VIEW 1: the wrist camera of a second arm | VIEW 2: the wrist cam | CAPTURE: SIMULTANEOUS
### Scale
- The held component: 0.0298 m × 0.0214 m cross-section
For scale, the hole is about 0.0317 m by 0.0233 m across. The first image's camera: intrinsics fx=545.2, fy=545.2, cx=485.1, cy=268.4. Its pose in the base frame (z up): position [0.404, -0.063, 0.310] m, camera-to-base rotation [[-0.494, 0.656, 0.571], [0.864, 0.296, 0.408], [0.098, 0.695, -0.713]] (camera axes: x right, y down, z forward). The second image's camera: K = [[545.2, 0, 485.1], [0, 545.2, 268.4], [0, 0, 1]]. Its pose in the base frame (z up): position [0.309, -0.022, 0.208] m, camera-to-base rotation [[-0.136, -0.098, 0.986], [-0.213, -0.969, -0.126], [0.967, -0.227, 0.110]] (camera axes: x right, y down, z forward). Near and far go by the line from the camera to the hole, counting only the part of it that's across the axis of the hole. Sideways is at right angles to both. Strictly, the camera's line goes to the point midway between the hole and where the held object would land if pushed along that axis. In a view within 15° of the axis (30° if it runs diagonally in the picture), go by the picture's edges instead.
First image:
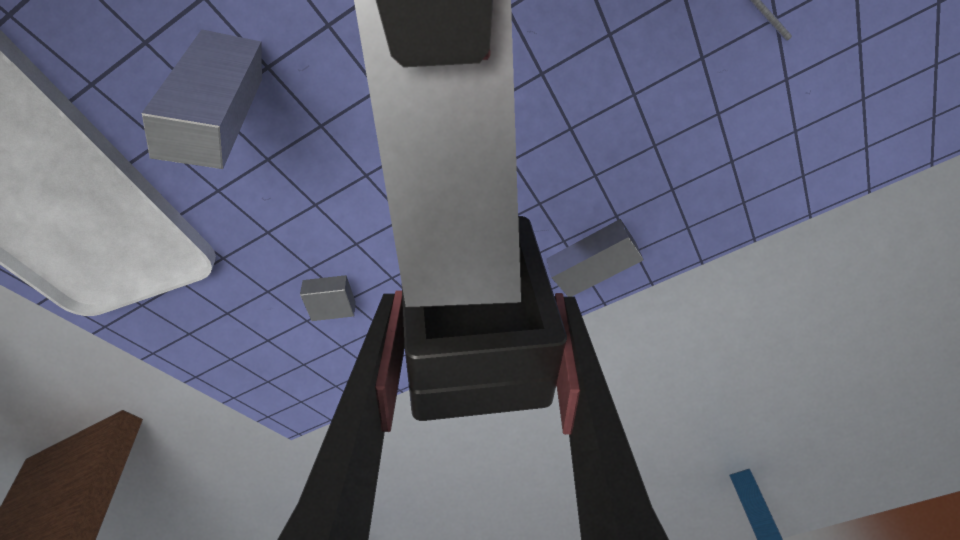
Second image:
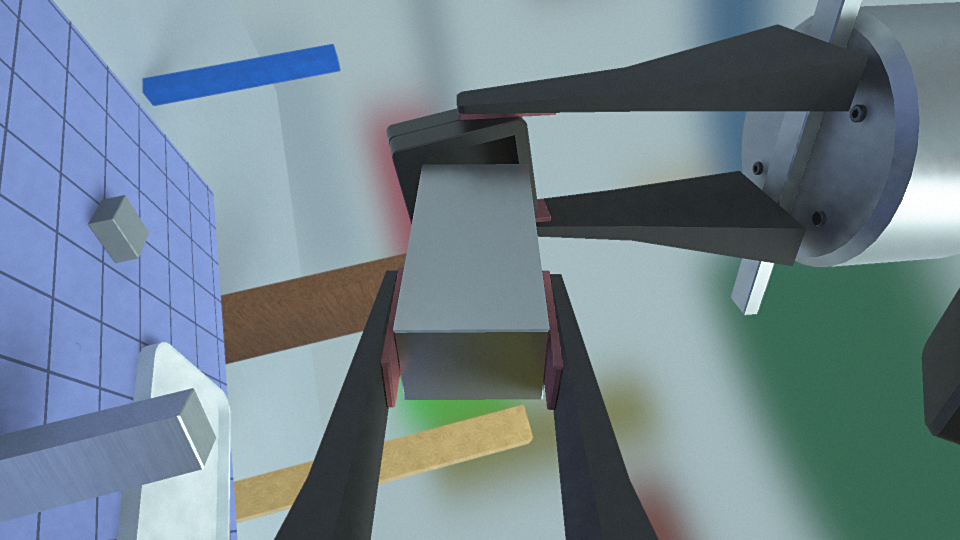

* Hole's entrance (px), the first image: x=475, y=276
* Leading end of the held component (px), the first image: x=466, y=264
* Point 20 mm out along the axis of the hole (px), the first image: x=478, y=202
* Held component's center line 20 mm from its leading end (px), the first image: x=458, y=174
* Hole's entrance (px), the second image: x=469, y=184
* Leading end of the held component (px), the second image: x=475, y=196
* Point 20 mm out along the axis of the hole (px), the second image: x=484, y=214
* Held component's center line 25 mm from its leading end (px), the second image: x=474, y=247
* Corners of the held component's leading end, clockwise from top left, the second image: x=422, y=164, x=528, y=163, x=525, y=225, x=427, y=226
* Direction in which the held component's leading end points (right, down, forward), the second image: [0.00, -0.63, 0.77]
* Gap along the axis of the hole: 4.4 mm
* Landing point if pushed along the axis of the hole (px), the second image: x=472, y=190
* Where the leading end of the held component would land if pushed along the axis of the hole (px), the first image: x=466, y=279
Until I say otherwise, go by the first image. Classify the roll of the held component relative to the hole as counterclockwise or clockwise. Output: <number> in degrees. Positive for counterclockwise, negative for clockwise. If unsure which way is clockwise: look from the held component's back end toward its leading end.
-9
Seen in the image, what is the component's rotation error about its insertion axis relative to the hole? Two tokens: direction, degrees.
clockwise 9
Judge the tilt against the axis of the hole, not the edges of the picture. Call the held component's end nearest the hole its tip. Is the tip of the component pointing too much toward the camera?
Yes
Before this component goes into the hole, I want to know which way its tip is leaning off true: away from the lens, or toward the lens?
Toward the lens
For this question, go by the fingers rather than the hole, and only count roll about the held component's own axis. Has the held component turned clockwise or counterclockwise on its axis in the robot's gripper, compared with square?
Counterclockwise
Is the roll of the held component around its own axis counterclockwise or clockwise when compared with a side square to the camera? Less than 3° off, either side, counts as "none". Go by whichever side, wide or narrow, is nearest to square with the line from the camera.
Clockwise
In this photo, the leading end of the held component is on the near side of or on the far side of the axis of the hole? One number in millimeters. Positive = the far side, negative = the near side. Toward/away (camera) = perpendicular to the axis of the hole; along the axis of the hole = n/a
-0.9
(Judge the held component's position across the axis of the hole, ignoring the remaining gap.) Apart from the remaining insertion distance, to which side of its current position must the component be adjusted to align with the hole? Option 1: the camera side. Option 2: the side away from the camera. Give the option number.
2
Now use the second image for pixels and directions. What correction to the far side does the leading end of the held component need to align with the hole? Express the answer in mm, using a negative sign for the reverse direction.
-2.1
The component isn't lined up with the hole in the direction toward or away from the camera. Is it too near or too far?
Too far
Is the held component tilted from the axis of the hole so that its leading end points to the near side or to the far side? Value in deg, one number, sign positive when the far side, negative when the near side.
-1
